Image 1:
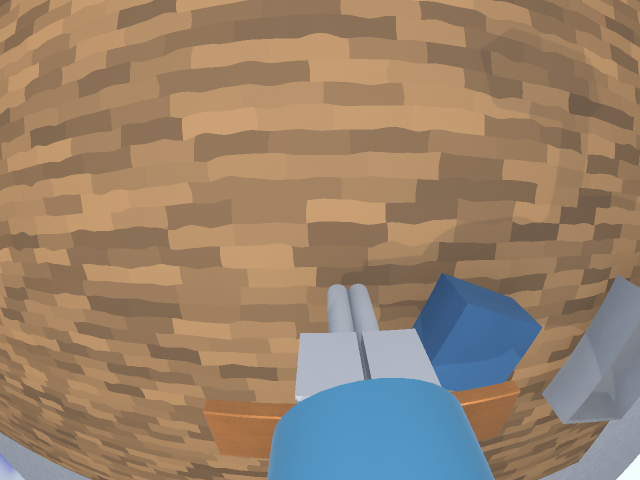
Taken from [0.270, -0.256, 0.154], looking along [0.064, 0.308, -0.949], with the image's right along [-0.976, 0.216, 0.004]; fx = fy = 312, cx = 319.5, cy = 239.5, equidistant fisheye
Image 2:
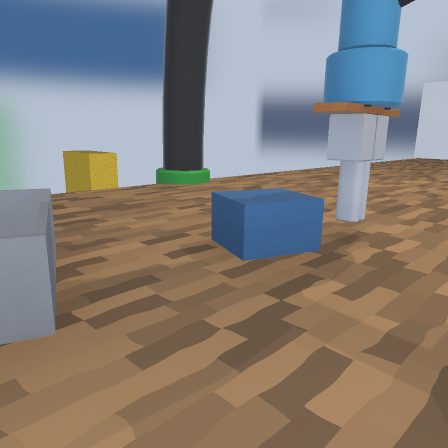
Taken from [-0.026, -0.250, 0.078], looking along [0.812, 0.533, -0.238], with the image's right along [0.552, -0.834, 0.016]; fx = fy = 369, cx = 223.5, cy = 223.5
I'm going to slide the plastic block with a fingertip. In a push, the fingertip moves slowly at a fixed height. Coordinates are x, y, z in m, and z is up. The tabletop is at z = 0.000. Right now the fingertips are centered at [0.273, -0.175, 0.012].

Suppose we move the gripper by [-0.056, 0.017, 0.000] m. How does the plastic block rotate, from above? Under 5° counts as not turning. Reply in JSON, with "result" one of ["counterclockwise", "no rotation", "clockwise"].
{"result": "clockwise"}
